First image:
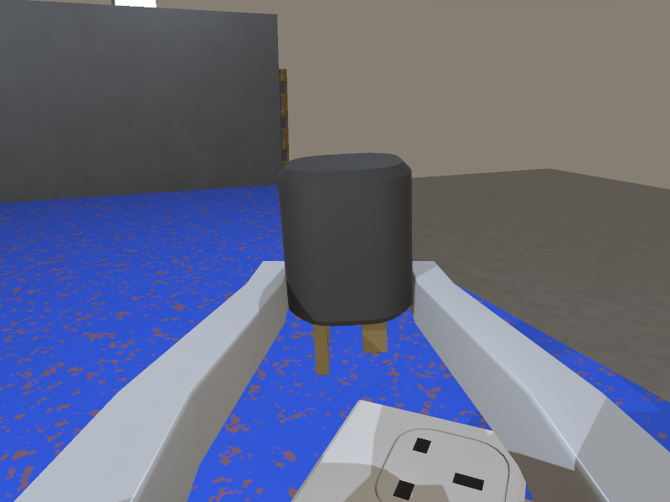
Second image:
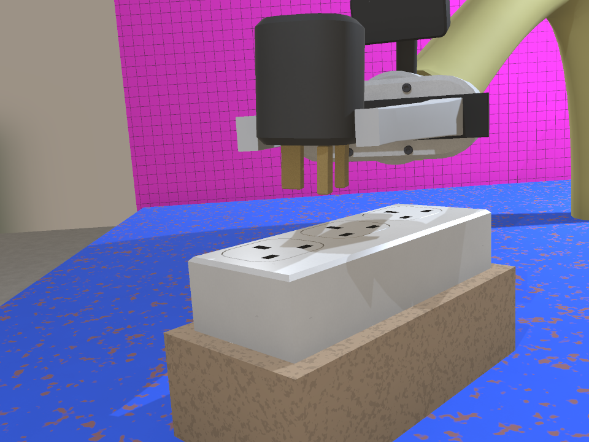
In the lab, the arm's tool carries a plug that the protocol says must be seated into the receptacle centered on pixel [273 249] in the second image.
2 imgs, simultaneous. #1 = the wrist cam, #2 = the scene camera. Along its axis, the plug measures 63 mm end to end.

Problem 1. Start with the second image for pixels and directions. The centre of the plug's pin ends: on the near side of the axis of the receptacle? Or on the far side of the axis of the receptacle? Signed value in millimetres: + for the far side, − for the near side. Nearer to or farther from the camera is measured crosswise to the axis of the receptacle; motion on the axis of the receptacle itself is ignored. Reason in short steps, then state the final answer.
The second image: lower end at (310, 189), receptacle at (273, 249)
The first image: lower end at (352, 351), receptacle at (443, 474)
Let g be the gap along the axis, d the offset away from the second image's camera, and s the offset to the right in the second image
s ≈ 17.3 mm
In the second image it looks 22.3 mm out along the axis: 0.98 g + 0.22 d - 0.01 s = 22.3
In the first image it looks 32.9 mm out along the axis: 0.77 g - 0.52 d - 0.37 s = 32.9
Solving: g = 29.9 mm, d = -31.2 mm
Answer: -31.2

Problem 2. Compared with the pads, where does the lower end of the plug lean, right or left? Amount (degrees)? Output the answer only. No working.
left, 3°

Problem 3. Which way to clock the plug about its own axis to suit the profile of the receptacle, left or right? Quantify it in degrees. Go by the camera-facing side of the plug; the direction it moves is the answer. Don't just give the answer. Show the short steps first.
Across its lower end, its midline runs from (283, 188) to (338, 190)
Matched to the receptacle, that would run from (289, 187) to (333, 192)
So it's rolled about 23° right
Answer: left, 23°
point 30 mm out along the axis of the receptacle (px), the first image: (449, 389)
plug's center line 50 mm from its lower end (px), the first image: (345, 205)
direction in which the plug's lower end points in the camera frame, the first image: [0.05, 0.95, 0.31]
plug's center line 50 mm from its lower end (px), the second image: (310, 58)
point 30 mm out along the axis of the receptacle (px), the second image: (268, 183)
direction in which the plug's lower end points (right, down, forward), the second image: [0.01, 0.98, 0.17]
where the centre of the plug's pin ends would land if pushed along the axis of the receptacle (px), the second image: (314, 263)
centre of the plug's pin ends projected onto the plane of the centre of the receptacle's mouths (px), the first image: (351, 428)

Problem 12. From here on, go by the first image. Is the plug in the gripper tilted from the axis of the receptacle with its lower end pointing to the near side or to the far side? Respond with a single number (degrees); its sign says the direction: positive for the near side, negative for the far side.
-2
